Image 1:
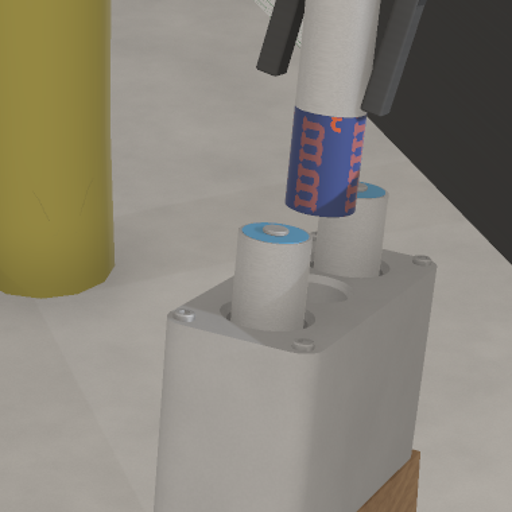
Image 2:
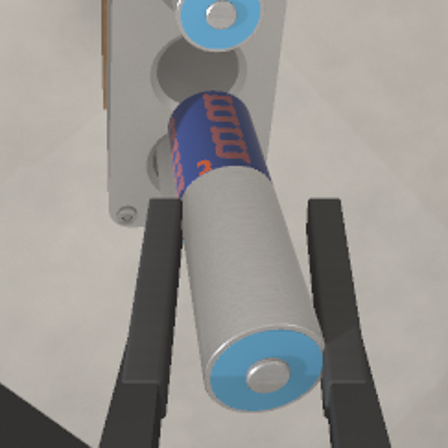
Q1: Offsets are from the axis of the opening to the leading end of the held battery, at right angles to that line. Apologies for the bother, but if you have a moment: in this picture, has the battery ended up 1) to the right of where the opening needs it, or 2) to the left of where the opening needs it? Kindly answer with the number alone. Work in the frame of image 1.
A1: 1
